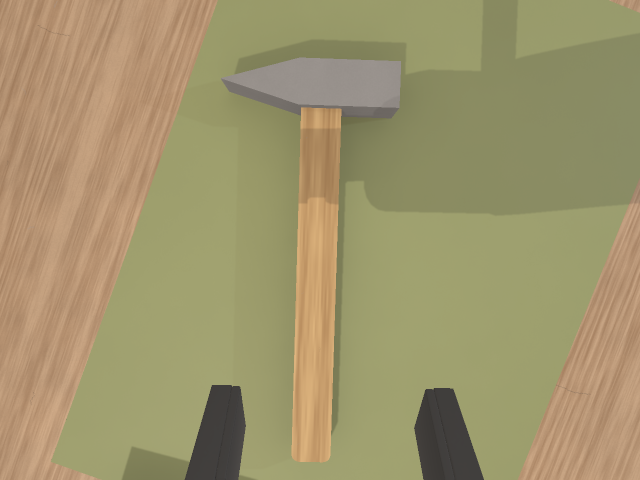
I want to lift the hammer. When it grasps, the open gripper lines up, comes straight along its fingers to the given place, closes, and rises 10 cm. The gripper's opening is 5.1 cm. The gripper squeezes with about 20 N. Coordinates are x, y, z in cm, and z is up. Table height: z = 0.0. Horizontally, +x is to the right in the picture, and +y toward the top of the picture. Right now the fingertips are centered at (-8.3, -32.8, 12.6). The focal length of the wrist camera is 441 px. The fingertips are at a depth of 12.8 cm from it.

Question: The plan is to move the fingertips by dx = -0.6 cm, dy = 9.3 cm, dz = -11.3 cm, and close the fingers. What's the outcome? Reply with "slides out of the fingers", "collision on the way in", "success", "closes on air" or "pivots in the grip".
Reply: success

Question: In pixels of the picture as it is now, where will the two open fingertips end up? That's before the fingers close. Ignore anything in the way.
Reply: (263, 146) and (358, 148)

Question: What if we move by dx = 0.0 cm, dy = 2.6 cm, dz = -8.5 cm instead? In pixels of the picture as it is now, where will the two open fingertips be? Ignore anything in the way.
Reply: (270, 278) and (377, 280)

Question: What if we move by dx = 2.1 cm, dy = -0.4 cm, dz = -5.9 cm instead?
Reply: (314, 355) and (434, 357)

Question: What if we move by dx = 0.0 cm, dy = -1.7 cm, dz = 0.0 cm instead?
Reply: (244, 464) and (418, 466)

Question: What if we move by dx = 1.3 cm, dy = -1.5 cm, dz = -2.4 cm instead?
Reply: (292, 418) and (439, 420)

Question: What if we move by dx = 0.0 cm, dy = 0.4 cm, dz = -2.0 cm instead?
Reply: (252, 368) and (404, 371)

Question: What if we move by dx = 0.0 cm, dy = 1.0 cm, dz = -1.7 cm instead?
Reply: (251, 354) and (406, 357)

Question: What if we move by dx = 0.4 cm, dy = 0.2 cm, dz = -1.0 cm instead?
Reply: (262, 387) and (425, 389)

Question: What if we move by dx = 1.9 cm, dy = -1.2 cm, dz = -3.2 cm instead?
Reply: (308, 402) and (448, 403)
